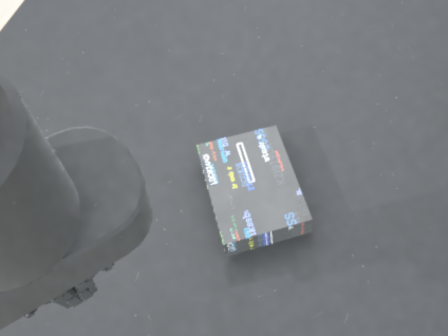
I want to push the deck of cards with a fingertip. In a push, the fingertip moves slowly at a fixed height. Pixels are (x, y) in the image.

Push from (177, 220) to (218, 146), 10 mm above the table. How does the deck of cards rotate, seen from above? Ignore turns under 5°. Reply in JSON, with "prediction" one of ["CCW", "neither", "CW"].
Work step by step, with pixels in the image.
In the image, it goes mostly up.
The center of mass is at (252, 187).
The push's line passes left of the center of mass.
Pushing up, left of the center of mass, turns it clockwise.
Answer: {"prediction": "CW"}
